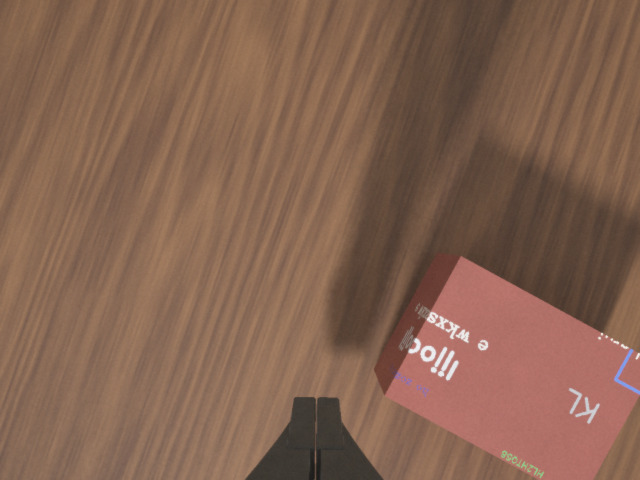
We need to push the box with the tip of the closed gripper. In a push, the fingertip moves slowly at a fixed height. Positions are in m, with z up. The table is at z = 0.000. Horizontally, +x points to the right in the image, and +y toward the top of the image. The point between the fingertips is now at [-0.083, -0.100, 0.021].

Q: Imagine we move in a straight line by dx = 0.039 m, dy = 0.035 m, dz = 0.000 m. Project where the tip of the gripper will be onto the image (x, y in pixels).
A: [452, 309]

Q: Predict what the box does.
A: It slides, and turns clockwise by about 35° (seen from above).
